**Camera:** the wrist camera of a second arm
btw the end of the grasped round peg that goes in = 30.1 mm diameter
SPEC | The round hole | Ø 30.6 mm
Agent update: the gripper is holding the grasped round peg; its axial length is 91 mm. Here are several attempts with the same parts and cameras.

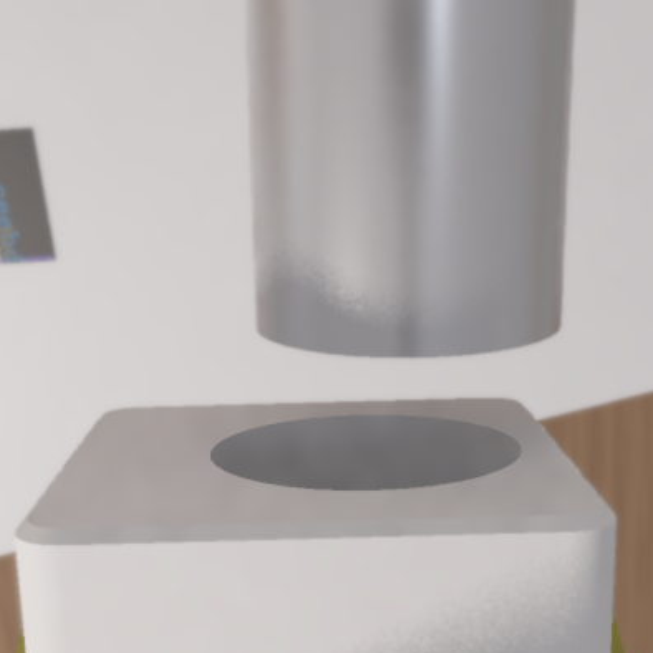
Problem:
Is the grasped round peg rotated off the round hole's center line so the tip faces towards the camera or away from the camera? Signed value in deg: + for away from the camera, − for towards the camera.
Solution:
3.7

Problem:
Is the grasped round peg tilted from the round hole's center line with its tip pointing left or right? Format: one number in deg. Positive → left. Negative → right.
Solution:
0.5

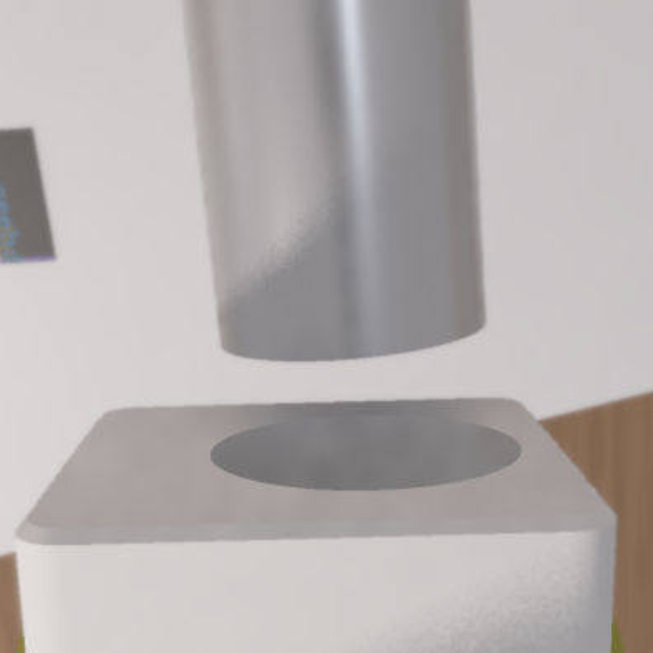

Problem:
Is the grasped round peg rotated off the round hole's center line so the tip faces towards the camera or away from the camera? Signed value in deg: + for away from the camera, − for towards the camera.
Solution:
2.6

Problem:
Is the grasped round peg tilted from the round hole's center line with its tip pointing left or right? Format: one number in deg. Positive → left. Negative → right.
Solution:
-3.7

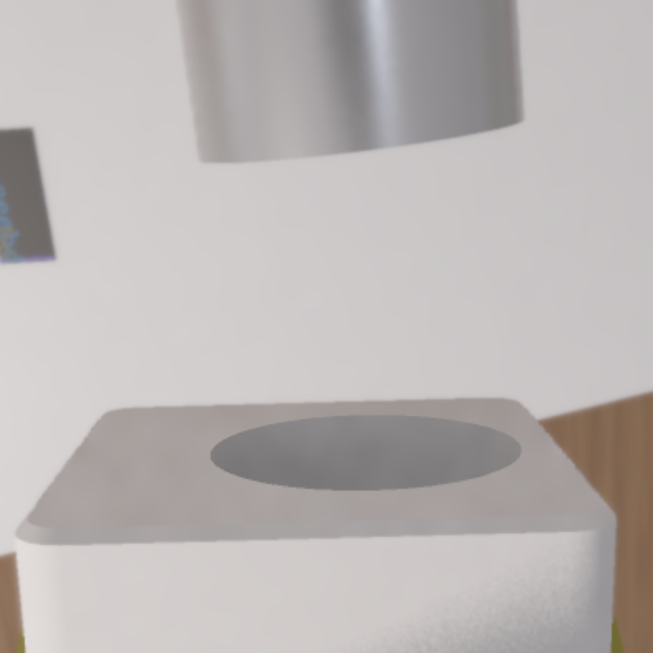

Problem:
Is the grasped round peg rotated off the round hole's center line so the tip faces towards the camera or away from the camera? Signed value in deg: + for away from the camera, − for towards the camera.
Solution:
3.8

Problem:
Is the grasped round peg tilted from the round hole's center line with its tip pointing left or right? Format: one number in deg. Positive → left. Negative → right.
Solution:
-5.3

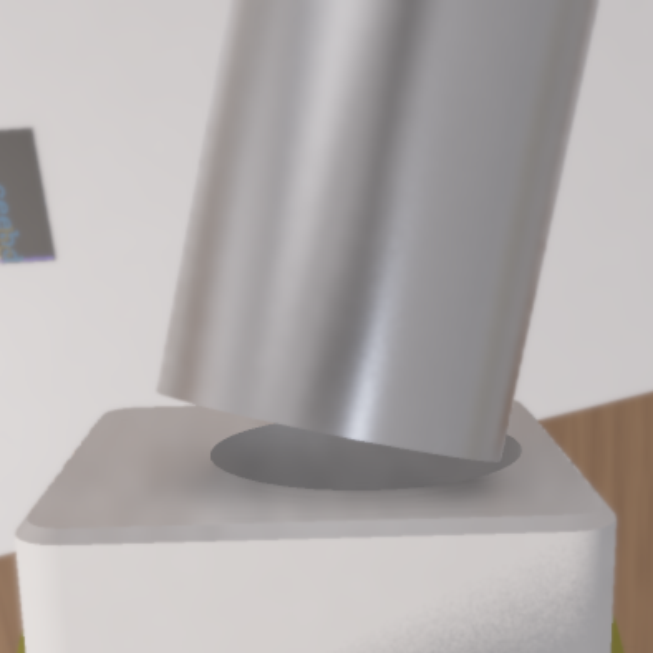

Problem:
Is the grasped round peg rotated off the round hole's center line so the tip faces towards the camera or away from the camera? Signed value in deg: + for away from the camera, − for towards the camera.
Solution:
-10.6

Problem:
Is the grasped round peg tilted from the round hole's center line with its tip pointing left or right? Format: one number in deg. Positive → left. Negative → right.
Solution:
12.6

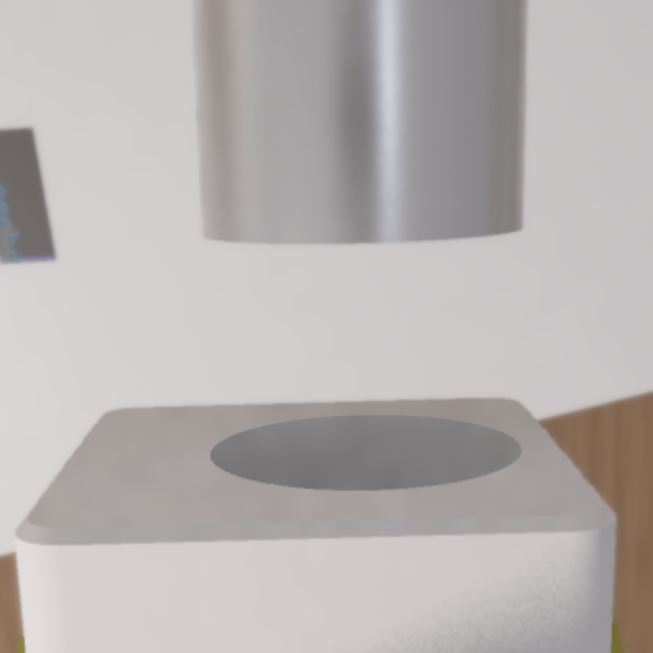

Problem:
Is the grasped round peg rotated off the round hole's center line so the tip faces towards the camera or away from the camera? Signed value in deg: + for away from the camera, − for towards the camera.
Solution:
0.0

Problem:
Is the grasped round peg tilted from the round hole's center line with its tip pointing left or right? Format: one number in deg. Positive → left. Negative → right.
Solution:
0.0

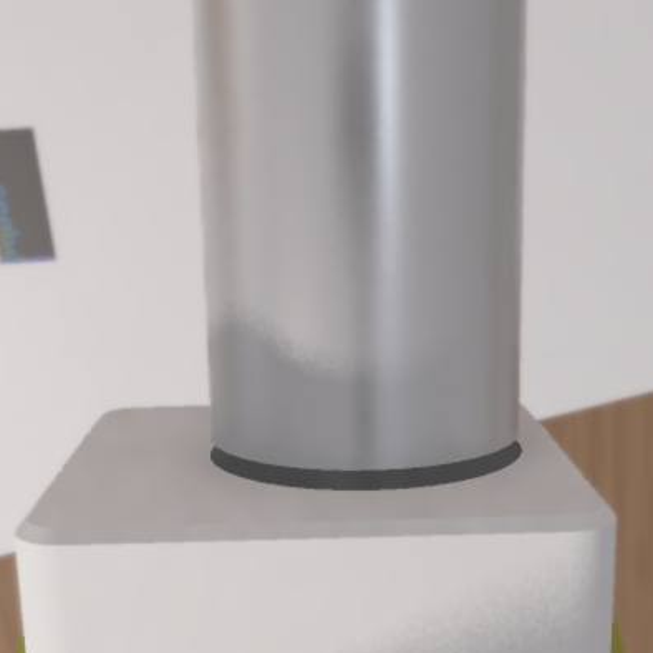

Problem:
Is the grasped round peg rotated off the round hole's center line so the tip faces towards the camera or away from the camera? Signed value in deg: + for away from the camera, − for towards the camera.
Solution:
0.0

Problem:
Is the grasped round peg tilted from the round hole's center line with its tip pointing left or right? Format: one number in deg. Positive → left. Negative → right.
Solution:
0.1

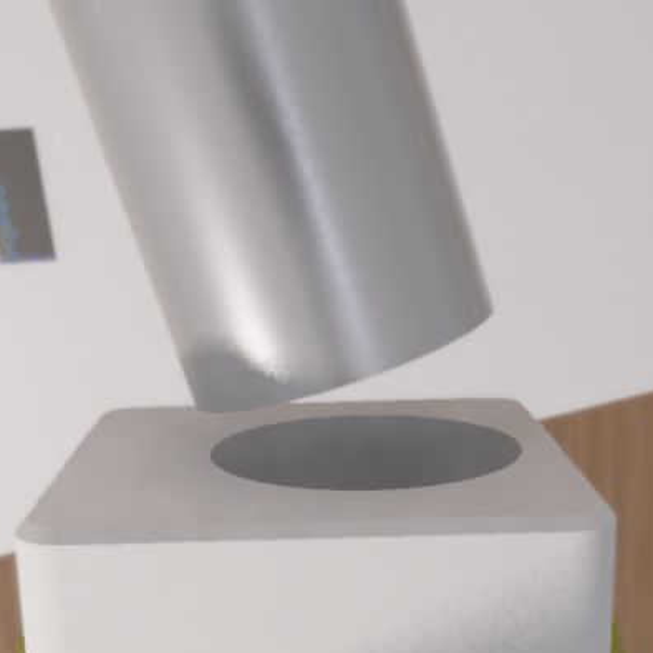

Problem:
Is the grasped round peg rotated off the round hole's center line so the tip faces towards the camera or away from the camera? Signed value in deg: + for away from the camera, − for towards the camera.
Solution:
1.3

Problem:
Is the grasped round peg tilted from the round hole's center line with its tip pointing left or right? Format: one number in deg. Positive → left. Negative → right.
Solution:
-16.8

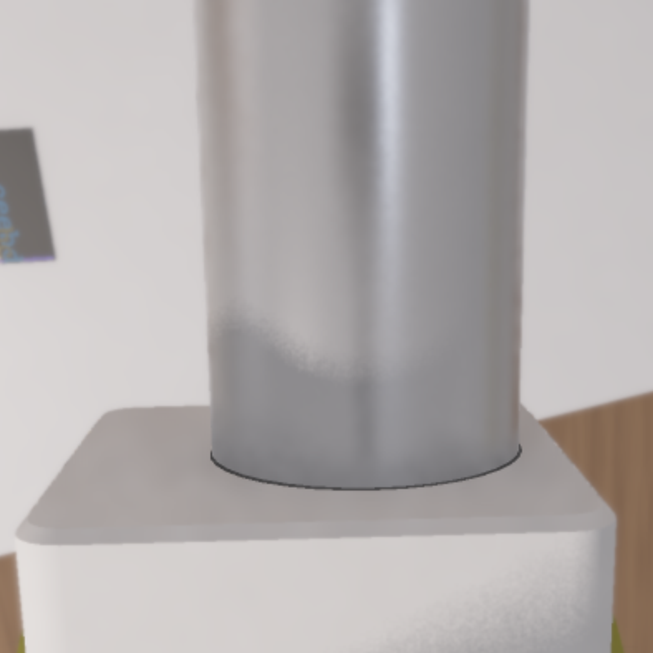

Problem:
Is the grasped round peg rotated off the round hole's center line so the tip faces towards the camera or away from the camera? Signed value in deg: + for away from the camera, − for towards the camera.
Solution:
0.3

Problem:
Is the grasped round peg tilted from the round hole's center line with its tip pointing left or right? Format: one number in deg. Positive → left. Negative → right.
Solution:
0.3
